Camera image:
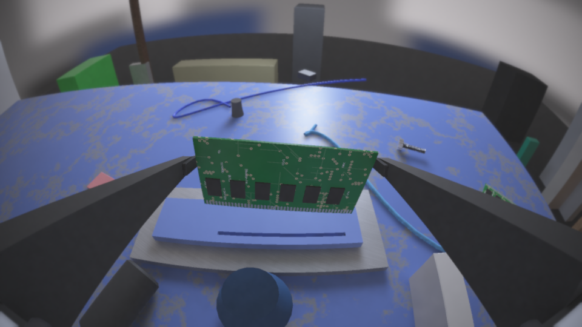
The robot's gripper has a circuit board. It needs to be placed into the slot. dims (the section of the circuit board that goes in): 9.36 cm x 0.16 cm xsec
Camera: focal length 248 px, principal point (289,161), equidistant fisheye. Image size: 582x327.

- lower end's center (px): (279,209)
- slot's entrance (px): (281,235)
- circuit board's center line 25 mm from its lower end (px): (282,181)
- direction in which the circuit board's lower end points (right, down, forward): [-0.11, 0.75, 0.65]
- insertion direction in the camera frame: [-0.02, 0.75, 0.66]
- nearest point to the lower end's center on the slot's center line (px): (280,206)
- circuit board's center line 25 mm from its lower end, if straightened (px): (278,181)
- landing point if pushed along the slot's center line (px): (279,237)

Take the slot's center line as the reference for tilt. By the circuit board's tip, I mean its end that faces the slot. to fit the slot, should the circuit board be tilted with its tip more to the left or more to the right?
right

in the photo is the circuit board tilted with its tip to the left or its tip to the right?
left

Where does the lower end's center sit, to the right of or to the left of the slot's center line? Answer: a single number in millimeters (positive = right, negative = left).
-1.1

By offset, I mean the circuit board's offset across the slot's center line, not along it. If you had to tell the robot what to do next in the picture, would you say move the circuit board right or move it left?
I'd say move it right.

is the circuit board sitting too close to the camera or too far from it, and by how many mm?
too close to the camera, 2.0 mm
